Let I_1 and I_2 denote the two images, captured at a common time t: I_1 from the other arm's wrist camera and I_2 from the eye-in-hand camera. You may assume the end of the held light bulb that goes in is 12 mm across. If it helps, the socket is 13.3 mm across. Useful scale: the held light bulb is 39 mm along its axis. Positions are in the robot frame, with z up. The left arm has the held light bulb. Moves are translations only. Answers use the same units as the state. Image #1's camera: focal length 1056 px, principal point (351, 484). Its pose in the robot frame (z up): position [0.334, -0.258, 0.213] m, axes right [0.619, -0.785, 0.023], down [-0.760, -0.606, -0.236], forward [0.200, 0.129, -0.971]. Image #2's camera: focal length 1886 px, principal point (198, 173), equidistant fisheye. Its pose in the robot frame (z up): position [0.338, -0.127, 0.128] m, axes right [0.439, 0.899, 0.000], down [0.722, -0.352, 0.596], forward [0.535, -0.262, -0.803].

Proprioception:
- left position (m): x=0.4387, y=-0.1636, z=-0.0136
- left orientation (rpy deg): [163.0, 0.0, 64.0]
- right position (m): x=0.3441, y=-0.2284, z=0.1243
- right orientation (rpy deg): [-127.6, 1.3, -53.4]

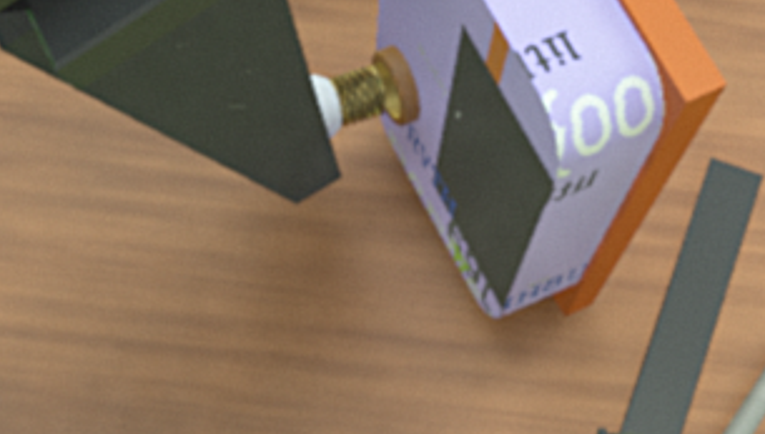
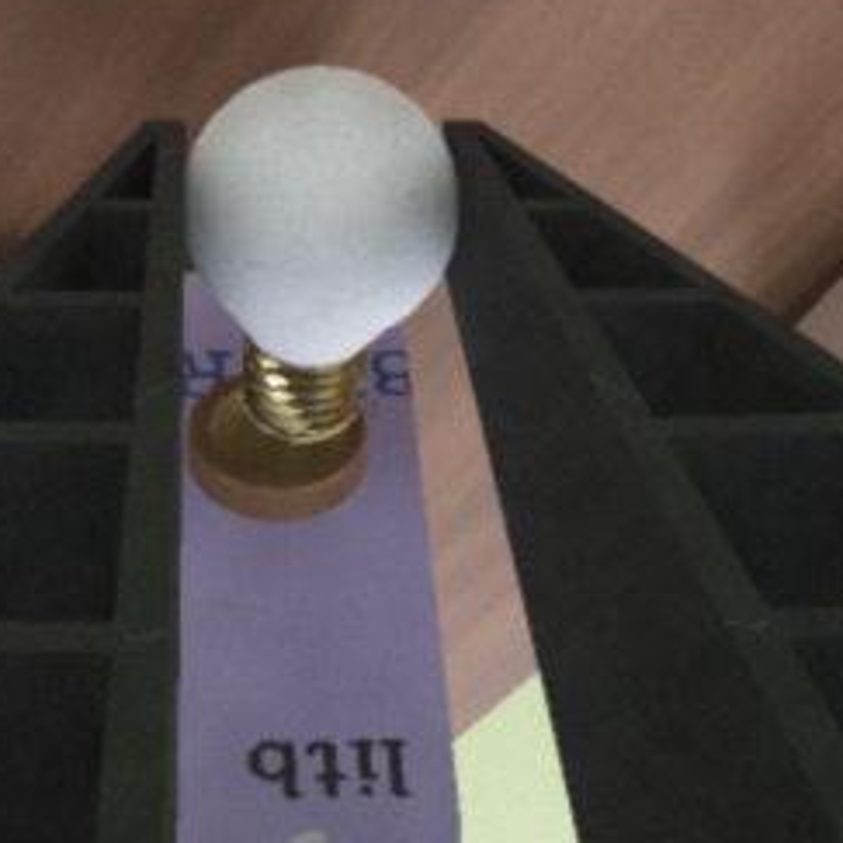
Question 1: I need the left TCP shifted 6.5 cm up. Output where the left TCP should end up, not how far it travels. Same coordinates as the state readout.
x=0.4387, y=-0.1636, z=0.0514

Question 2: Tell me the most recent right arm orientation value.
[-127.6, 1.3, -53.4]
